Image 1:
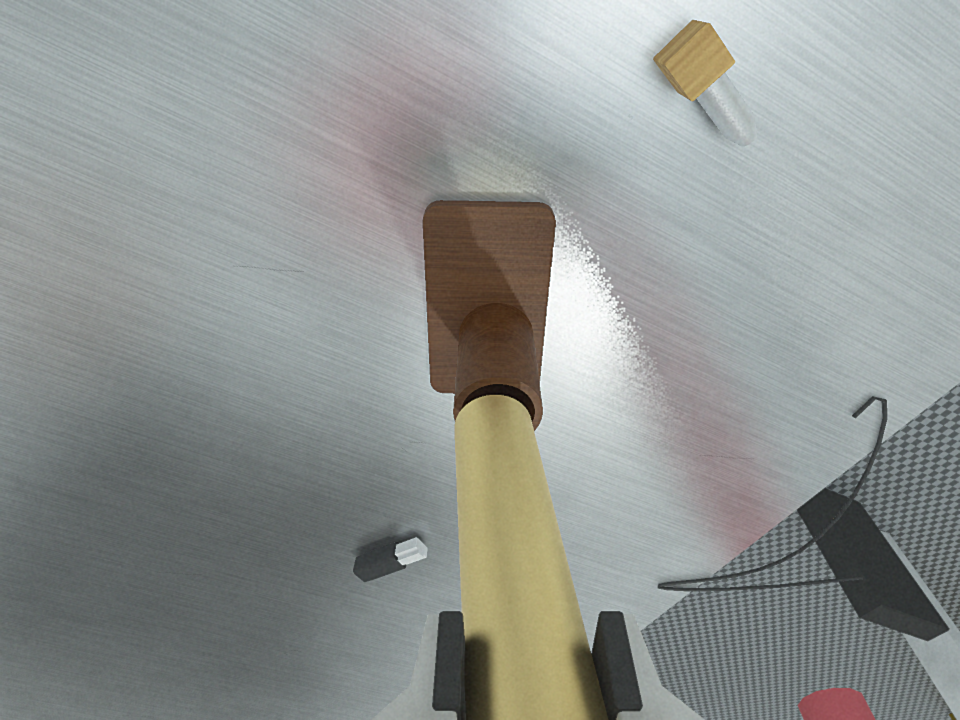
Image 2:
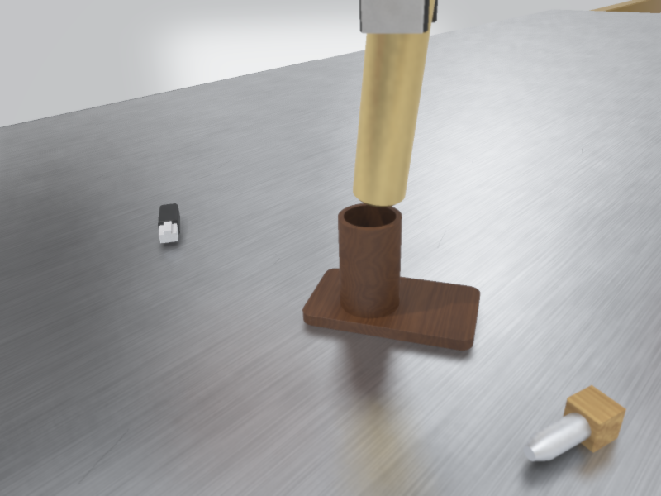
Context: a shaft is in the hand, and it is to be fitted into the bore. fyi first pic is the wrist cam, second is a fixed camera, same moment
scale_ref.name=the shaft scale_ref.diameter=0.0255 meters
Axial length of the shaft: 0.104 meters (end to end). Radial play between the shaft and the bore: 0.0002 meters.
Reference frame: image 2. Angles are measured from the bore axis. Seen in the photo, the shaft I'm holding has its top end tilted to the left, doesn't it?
No
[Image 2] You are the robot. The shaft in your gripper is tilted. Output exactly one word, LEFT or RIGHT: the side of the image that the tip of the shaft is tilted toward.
LEFT
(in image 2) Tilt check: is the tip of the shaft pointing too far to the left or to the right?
left
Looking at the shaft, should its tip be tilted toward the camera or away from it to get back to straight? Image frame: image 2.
toward
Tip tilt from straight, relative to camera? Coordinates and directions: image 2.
6° away from the camera.
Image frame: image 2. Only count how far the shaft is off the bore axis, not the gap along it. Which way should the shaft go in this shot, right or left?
It should go left.
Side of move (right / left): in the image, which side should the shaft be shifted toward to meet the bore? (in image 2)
Left
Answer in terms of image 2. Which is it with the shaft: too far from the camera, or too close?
Too far from the camera, 1.1 mm.
